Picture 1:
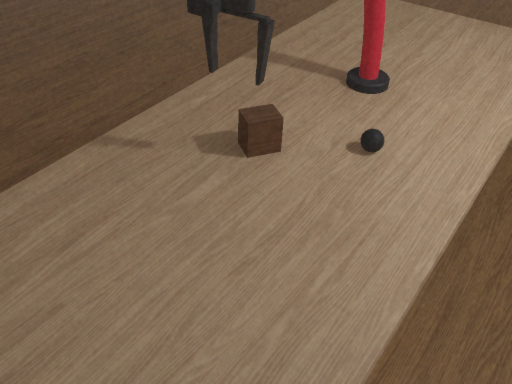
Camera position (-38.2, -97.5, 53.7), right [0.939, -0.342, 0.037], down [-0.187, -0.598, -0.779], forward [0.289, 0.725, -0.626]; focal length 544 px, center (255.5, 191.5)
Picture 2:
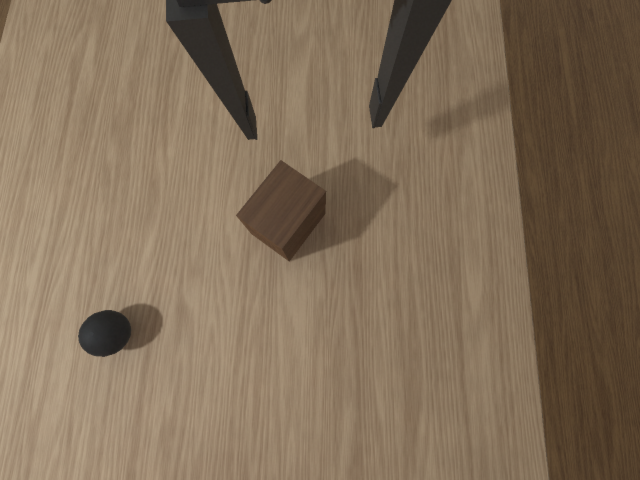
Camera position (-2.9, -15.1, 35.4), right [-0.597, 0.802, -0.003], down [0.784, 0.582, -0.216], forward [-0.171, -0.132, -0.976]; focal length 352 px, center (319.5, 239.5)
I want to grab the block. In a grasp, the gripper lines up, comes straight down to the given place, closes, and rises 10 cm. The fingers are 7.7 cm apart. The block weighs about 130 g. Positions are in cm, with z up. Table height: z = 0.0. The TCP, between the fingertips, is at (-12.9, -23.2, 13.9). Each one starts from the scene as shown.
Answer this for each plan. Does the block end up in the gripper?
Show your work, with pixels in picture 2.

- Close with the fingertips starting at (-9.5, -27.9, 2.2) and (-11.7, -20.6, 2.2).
Open fingertips: (258, 184) and (330, 210)
Their height above the table: 2.2 cm
Way in: clear.
The fingers overlap it by 4.6 cm from their tips.
Width at the pads: 5.1 cm
Once gripped, the pads press on it about 5° from head-on.
Weight: about 130 g
Center of mass: (285, 214), 2.5 cm horizontally from the middle of where it's gripped
The pads can hold that.
Answer: Yes

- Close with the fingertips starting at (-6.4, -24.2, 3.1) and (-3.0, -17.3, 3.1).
Open fingertips: (266, 228) and (303, 301)
Their height above the table: 3.1 cm
Way in: a finger hits the block at (250, 222).
Answer: No

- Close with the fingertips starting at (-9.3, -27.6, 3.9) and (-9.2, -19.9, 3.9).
Open fingertips: (256, 181) and (320, 230)
Their height above the table: 3.9 cm
Way in: clear.
The fingers overlap it by 2.9 cm from their tips.
Width at the pads: 4.9 cm
Once gripped, the pads press on it head-on.
Weight: about 130 g
Center of mass: (285, 214), 0.7 cm horizontally from the middle of where it's gripped
The pads can hold that.
Answer: Yes

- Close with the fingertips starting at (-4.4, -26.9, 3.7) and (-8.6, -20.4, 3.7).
Open fingertips: (229, 226) and (312, 232)
Their height above the table: 3.7 cm
Way in: clear.
The fingers overlap it by 3.2 cm from their tips.
Width at the pads: 6.0 cm
Once gripped, the pads press on it about 15° from head-on.
Weight: about 130 g
Center of mass: (285, 214), 1.8 cm horizontally from the middle of where it's gripped
The pads can hold that.
Answer: Yes

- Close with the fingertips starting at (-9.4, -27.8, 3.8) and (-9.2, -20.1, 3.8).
Open fingertips: (255, 181) and (319, 229)
Their height above the table: 3.8 cm
Way in: clear.
The fingers overlap it by 3.0 cm from their tips.
Width at the pads: 4.9 cm
Once gripped, the pads press on it head-on.
Weight: about 130 g
Center of mass: (285, 214), 0.8 cm horizontally from the middle of where it's gripped
The pads can hold that.
Answer: Yes

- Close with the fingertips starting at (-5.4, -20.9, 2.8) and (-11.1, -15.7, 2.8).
Open fingertips: (288, 258) and (368, 242)
Their height above the table: 2.8 cm
Way in: a finger hits the block at (283, 247).
Answer: No
